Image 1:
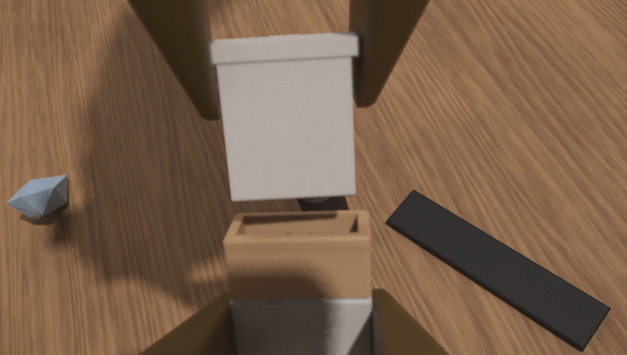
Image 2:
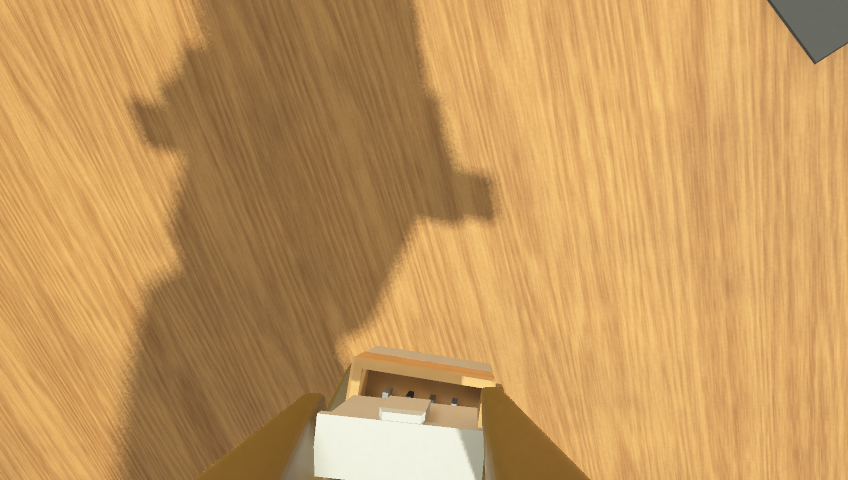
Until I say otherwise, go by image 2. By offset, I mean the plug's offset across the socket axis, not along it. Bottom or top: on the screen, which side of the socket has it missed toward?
bottom
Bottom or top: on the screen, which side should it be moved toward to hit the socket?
top
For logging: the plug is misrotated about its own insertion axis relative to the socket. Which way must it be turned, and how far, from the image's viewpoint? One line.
clockwise 3.4 degrees
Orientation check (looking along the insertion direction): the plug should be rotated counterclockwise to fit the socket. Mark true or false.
False
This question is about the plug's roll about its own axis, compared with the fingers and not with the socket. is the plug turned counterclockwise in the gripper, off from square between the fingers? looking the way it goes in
no
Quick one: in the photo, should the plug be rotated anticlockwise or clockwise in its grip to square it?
It should be rotated anticlockwise in its grip.
